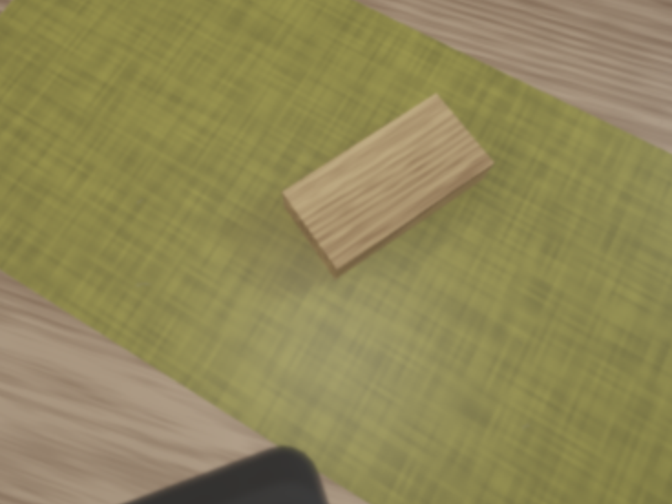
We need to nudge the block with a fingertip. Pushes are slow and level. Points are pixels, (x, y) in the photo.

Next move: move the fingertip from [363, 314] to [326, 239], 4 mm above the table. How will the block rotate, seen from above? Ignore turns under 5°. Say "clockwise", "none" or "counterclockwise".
clockwise
